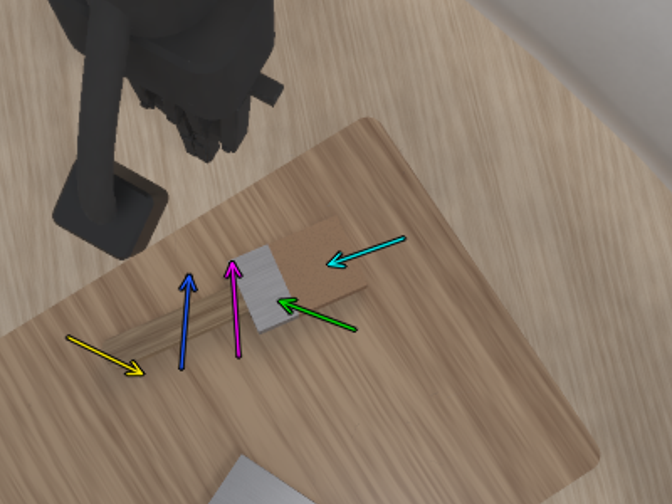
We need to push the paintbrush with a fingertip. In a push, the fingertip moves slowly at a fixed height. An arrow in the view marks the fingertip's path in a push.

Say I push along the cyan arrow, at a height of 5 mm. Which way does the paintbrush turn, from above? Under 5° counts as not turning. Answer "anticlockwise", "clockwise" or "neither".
neither
